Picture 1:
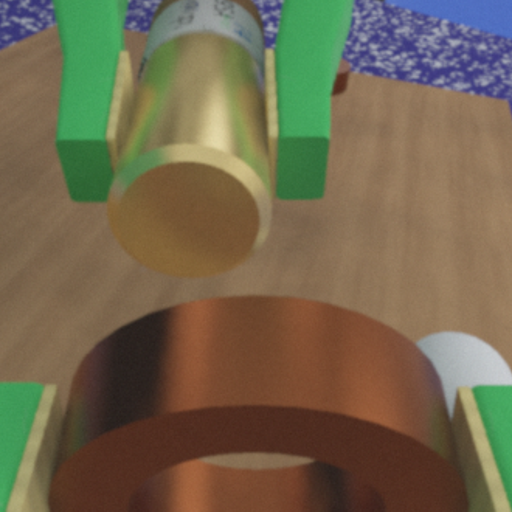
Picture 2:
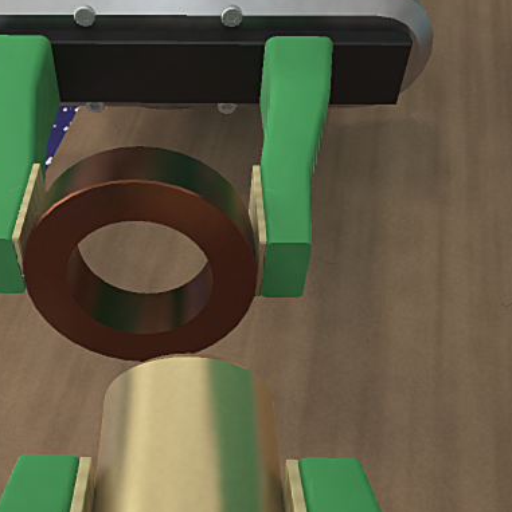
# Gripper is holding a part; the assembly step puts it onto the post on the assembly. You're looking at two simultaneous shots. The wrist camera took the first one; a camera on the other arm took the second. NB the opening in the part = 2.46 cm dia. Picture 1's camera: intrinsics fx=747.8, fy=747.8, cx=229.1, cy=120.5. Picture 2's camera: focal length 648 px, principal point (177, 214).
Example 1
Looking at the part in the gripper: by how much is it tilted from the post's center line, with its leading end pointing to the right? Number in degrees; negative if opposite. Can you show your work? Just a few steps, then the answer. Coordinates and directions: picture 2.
Leading end at (139, 280)
10 mm back along its center line: (143, 245)
If it were straight, that would be at (142, 238)
The difference has a component of 1.1 px to the right
At about 5.57 px/mm, that's 1.1 / 5.57 = 0.2 mm
Its back end leans asin(0.2 / 10) = 1° that way, so its leading end points to the left
So: -1
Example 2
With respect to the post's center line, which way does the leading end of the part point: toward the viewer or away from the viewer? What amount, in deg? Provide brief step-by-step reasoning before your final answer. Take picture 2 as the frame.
Leading end at (139, 280)
10 mm back along its center line: (143, 245)
If it were straight, that would be at (142, 238)
The difference has a component of 6.2 px away from the viewer
At about 3.87 px/mm, that's 6.2 / 3.87 = 1.6 mm
Its back end leans asin(1.6 / 10) = 9° that way, so its leading end points toward the viewer
So: 9° toward
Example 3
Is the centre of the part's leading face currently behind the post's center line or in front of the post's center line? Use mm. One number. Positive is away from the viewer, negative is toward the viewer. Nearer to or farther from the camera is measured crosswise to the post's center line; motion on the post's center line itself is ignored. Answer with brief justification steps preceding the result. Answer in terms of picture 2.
Picture 2: leading end at (139, 280), post at (188, 394)
Picture 1: leading end at (255, 411), post at (188, 221)
Let g be the gap along the axis, d the offset away from picture 2's camera, and s the offset to the right in picture 2
s ≈ -8.0 mm
In picture 2 it looks 18.3 mm out along the axis: 0.86 g - 0.52 d - 0.03 s = 18.3
In picture 1 it looks 19.2 mm out along the axis: 0.6 g + 0.79 d + 0.15 s = 19.2
Solving: g = 25.1 mm, d = 6.8 mm
So: 6.8
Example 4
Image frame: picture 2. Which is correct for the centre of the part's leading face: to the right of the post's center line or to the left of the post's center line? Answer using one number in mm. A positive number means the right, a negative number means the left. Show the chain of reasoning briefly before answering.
Leading end at (139, 280), post at (188, 394)
Gap along the axis ≈ 25.2 mm
Pushed straight on, it lands at (128, 418)
Its miss has a component of 59.0 px to the left
Scale that way ≈ 7.36 px/mm
Offset = 59.0 / 7.36 = 8.0 mm
So: -8.0
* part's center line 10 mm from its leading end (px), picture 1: (256, 508)
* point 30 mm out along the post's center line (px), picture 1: (169, 408)
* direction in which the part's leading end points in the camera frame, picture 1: [0.02, -0.62, 0.78]
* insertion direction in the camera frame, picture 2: [-0.02, 0.69, -0.73]
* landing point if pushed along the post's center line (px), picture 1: (252, 258)
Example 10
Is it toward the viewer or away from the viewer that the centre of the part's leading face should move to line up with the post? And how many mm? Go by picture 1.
5.8 mm toward
